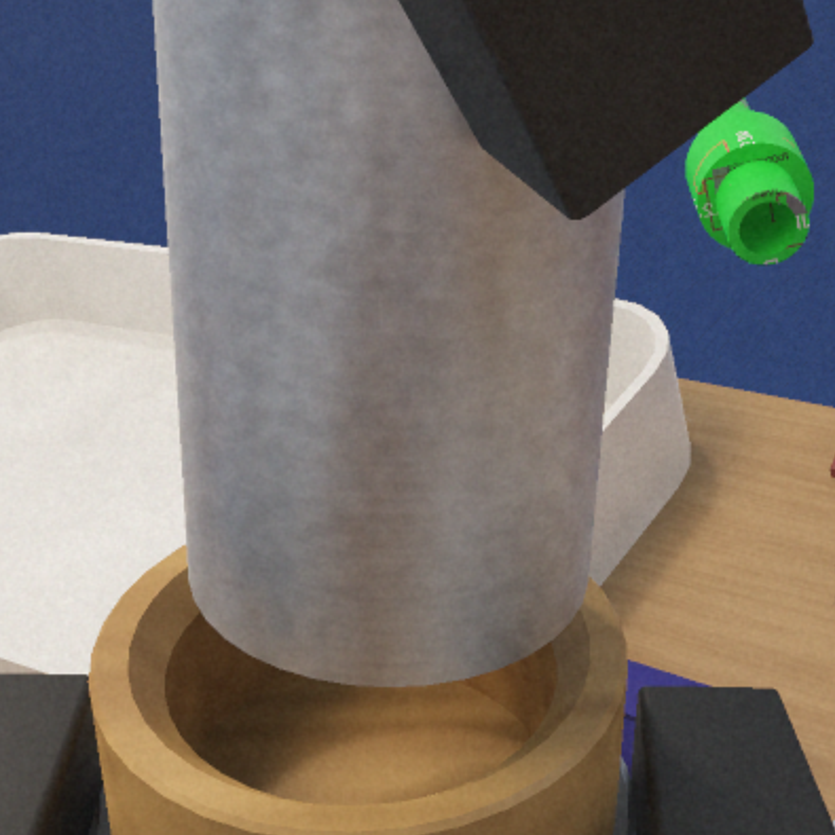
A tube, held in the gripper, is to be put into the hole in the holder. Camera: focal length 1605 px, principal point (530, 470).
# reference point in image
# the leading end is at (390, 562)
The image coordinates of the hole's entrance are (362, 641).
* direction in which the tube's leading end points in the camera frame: [-0.06, 0.86, 0.51]
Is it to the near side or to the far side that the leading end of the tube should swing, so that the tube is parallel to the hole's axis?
far side
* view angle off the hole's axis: 51°
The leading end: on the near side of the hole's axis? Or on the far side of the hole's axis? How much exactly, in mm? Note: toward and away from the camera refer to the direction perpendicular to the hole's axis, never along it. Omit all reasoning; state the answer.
1 mm to the far side
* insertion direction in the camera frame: [-0.03, 0.84, 0.54]
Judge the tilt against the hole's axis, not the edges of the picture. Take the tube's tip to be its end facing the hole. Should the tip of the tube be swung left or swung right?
It should be swung right.
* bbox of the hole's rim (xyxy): [161, 530, 557, 779]
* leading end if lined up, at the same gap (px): (359, 570)
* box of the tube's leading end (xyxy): [188, 461, 588, 685]
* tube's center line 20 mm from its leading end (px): (395, 252)
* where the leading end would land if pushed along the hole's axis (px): (392, 633)
